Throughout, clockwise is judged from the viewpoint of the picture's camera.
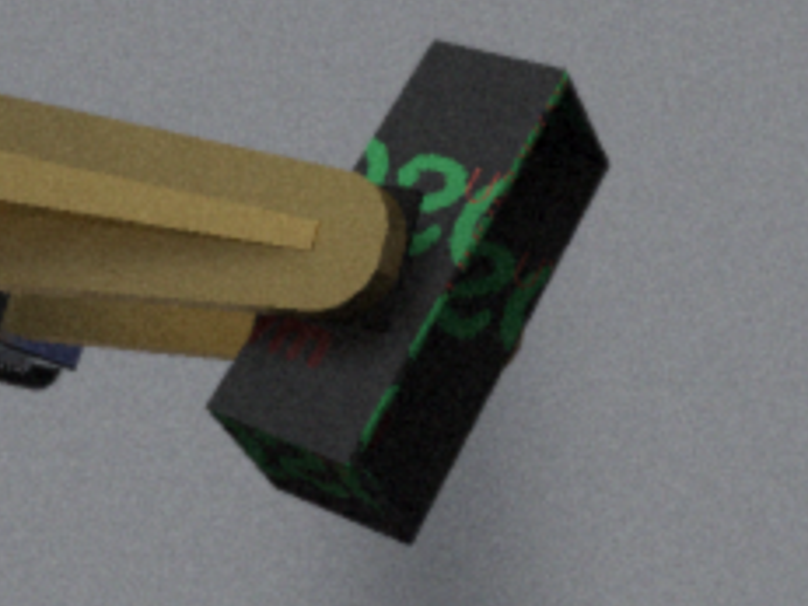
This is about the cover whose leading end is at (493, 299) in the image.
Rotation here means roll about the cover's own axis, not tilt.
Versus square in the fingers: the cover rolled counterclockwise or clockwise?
clockwise
